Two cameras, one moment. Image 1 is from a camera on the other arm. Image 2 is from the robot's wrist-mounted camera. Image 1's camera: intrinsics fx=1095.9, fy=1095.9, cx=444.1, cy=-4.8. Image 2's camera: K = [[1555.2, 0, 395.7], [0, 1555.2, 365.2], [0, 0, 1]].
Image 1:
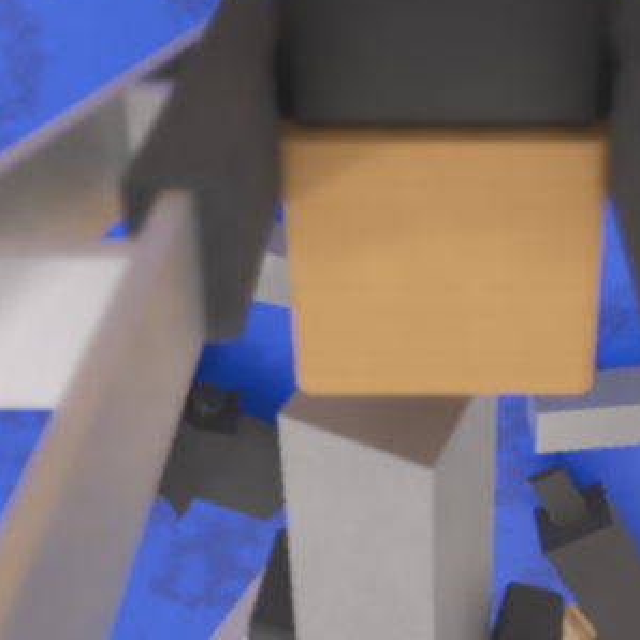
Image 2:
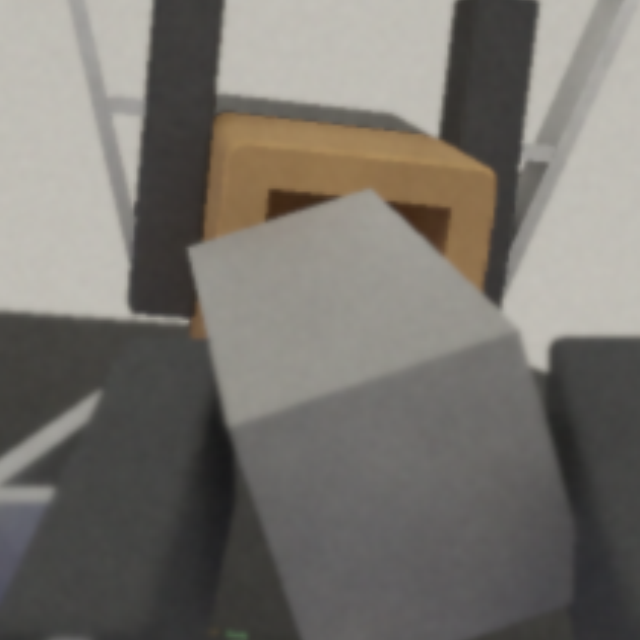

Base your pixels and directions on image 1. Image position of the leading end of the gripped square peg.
(391, 382)
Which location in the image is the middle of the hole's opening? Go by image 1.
(444, 297)
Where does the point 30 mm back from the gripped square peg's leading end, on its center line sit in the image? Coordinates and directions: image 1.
(397, 604)
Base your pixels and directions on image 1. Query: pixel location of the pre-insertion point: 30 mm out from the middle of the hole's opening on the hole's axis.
(444, 536)
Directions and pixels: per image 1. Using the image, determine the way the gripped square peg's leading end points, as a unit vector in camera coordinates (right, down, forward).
[0.00, -0.91, -0.42]
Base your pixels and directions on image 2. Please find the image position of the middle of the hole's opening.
(350, 289)
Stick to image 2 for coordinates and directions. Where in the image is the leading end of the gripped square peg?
(307, 306)
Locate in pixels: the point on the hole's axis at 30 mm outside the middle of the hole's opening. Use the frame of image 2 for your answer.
(412, 379)
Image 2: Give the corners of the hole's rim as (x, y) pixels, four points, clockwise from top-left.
(268, 188), (451, 207), (427, 384), (248, 370)
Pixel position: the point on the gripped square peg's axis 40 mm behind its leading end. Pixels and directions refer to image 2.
(390, 462)
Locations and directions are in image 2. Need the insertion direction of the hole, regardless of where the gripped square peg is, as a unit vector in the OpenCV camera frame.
[-0.17, -0.25, 0.95]
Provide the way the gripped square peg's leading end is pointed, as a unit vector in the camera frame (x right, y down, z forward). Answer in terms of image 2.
[-0.17, -0.25, 0.95]
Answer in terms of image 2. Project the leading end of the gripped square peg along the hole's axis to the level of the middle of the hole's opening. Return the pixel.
(294, 282)
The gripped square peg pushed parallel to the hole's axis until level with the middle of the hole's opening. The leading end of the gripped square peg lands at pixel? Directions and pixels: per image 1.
(389, 298)
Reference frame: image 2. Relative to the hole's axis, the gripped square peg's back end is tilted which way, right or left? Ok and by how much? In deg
0°
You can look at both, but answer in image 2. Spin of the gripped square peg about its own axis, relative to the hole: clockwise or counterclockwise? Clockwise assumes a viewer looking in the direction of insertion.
Counterclockwise
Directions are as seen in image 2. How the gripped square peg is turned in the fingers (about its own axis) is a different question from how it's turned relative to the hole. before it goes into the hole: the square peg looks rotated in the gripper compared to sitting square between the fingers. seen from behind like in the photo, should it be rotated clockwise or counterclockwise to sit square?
clockwise
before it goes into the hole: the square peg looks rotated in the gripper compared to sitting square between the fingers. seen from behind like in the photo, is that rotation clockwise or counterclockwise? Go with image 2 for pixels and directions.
counterclockwise
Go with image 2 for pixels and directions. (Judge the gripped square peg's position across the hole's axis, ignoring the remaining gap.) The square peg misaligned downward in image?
No
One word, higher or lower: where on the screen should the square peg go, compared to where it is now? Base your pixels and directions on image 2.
lower
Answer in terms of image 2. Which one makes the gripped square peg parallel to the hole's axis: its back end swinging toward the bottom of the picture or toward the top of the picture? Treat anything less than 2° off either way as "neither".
neither
